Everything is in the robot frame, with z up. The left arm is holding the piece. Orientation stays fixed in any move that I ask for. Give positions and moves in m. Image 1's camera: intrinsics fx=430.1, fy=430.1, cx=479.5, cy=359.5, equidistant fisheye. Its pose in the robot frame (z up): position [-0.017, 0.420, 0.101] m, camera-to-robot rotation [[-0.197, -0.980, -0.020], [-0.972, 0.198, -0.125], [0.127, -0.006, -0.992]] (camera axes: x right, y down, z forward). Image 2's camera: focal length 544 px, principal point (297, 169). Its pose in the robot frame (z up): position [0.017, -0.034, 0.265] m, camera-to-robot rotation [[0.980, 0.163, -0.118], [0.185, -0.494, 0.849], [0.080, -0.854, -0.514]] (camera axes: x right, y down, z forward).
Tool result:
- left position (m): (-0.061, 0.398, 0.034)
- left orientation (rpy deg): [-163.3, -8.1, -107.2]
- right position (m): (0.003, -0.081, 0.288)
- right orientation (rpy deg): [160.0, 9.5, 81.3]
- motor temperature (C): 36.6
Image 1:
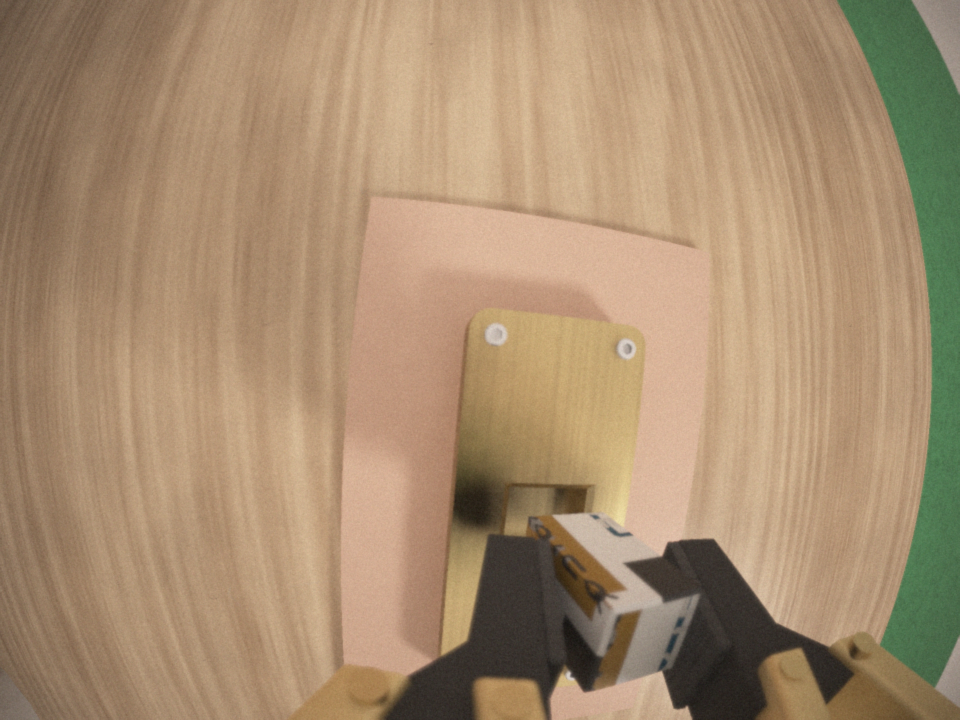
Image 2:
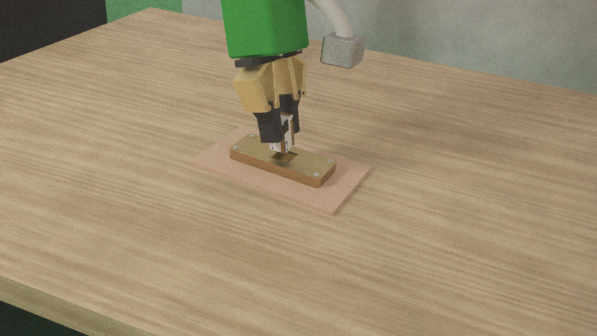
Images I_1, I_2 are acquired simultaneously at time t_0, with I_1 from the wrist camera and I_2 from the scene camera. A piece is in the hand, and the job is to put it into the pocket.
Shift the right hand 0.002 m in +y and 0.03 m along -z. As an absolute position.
(0.003, -0.079, 0.258)
